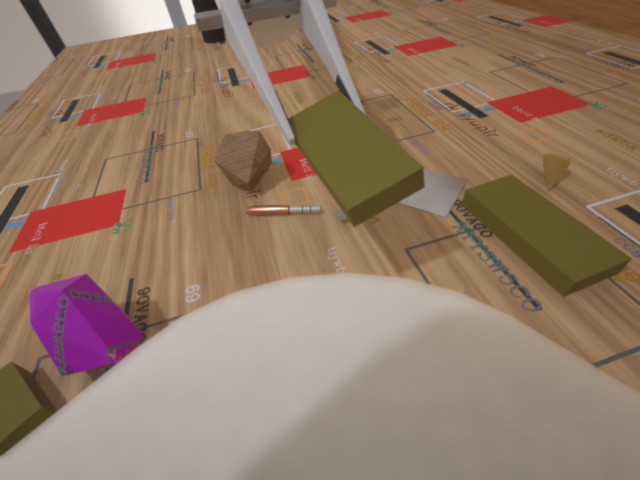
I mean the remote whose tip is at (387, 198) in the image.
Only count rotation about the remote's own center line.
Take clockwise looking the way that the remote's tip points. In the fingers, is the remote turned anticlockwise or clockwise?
Clockwise
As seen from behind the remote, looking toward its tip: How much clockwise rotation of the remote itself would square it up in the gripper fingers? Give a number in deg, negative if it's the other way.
-16
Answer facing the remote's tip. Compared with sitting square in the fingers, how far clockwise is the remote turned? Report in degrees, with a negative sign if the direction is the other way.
-16
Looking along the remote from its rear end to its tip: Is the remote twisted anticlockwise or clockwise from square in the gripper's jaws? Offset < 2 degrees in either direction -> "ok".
Clockwise
